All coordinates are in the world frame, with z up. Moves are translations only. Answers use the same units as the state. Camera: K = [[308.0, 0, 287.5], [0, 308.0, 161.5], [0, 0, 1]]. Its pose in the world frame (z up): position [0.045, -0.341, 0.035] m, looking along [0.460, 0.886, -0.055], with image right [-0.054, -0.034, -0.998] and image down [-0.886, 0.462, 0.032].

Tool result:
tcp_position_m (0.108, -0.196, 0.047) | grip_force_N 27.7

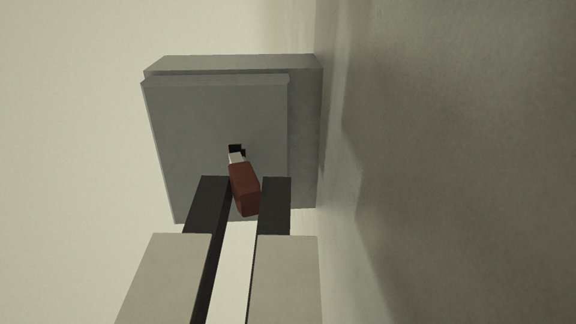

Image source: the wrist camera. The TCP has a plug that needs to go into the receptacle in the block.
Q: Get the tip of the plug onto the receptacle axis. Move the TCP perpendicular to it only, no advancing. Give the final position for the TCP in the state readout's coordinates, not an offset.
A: (0.109, -0.198, 0.047)
